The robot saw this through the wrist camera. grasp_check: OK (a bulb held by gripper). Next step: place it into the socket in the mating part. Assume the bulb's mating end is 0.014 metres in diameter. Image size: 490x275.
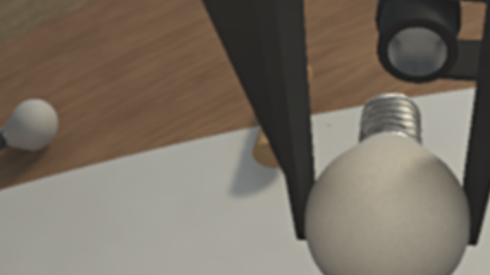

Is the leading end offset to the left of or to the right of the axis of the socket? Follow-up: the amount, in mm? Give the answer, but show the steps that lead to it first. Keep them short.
Leading end at [391, 115], socket at [417, 52]
Gap along the axis ≈ 26.3 mm
Pushed straight in, it lands at [396, 52]
Its miss has a component of 20.9 px to the left
Scale that way ≈ 3.87 px/mm
Offset = 20.9 / 3.87 = 5.4 mm
So: left, 5.4 mm
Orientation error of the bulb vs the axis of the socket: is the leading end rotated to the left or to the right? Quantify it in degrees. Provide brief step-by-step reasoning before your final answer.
Leading end at [391, 115]
30 mm back along its center line: [387, 213]
If it were straight, that would be at [382, 212]
The difference has a component of 5.0 px to the right
At about 5.12 px/mm, that's 5.0 / 5.12 = 1.0 mm
Its back end leans asin(1.0 / 30) = 2° that way, so its leading end points to the left
So: left, 2°
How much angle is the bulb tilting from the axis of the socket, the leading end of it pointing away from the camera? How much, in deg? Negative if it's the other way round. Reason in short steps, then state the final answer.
Leading end at [391, 115]
30 mm back along its center line: [387, 213]
If it were straight, that would be at [382, 212]
The difference has a component of 0.4 px further from the camera
At about 3.41 px/mm, that's 0.4 / 3.41 = 0.1 mm
Its back end leans asin(0.1 / 30) = 0° that way
So: 0
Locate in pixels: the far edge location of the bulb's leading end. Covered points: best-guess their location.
[390, 137]
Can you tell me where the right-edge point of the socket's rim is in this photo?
[446, 54]
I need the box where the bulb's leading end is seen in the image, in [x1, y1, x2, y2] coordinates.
[361, 92, 420, 137]
